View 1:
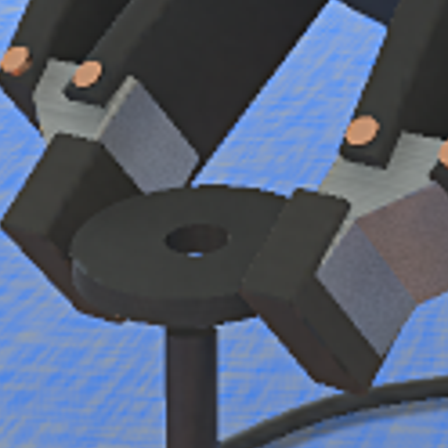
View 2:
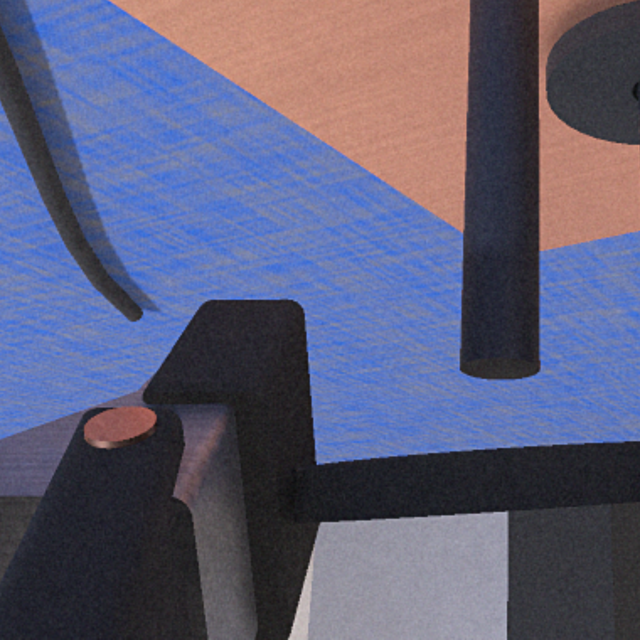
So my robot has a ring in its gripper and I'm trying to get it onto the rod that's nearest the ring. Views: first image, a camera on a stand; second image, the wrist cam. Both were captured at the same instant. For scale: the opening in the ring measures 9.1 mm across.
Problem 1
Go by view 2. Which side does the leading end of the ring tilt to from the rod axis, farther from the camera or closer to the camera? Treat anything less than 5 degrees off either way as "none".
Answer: Closer
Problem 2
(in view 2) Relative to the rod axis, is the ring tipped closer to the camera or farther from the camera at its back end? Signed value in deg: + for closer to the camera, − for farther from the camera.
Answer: -9
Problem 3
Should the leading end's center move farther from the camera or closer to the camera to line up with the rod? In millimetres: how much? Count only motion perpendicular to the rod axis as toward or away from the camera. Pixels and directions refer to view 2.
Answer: 2.1 mm farther
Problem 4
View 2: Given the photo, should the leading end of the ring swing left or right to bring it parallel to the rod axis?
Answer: Right
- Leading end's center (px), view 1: [199, 267]
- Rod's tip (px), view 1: [190, 329]
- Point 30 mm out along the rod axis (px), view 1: [187, 117]
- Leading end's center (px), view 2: [498, 457]
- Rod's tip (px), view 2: [499, 369]
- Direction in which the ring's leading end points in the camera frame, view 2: [-0.06, -0.97, 0.24]
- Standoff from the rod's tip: 8.4 mm
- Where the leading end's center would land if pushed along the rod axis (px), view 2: [499, 363]
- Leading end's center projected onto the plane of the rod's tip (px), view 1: [200, 325]
